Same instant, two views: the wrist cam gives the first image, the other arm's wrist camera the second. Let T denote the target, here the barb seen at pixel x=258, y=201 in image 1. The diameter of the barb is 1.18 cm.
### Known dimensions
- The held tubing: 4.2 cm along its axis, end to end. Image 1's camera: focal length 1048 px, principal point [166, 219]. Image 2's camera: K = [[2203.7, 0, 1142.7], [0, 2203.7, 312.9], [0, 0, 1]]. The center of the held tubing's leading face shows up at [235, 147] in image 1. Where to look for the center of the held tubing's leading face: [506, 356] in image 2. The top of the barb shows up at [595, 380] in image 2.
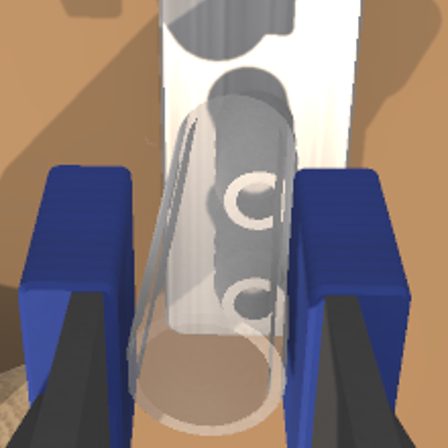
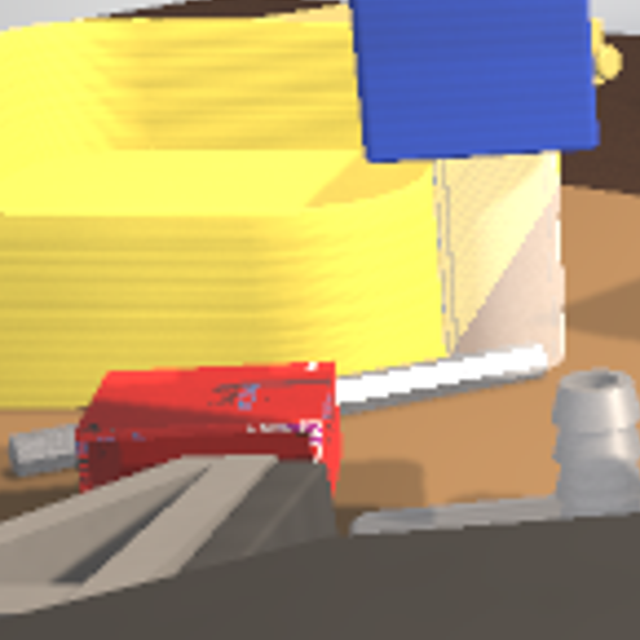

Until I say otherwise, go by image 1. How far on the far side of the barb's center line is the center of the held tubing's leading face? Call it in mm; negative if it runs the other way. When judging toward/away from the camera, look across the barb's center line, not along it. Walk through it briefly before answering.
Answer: Image 1: leading end at [235, 147], barb at [258, 201]
Image 2: leading end at [506, 356], barb at [595, 380]
Let g be the gap along the axis, d the offset away from image 1's camera, and s the offset to the right in image 1
s ≈ -2.7 mm
In image 1 it looks -6.8 mm out along the axis: 0.54 g + 0.84 d + 0.01 s = -6.8
In image 2 it looks 3.5 mm out along the axis: 0.95 g + 0.05 d + 0.32 s = 3.5
Solving: g = 5.2 mm, d = -11.4 mm
So: -11.4
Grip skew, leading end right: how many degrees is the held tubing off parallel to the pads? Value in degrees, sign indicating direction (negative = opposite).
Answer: 5
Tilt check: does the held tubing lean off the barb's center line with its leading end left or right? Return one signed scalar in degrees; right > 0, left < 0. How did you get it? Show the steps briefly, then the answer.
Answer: Leading end at [235, 147]
30 mm back along its center line: [215, 293]
If it were straight, that would be at [237, 296]
The difference has a component of 22.4 px left
At about 10.01 px/mm, that's 22.4 / 10.01 = 2.2 mm
Its back end leans asin(2.2 / 30) = 4° that way, so its leading end points right
So: 4
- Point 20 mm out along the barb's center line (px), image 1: [262, 292]
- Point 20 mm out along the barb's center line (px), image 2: [589, 233]
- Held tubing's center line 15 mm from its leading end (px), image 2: [499, 245]
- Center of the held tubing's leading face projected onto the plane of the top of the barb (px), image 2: [508, 395]
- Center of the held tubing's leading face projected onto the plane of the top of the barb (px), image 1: [235, 127]
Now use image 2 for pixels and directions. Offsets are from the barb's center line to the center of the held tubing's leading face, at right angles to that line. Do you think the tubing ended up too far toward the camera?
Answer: Yes
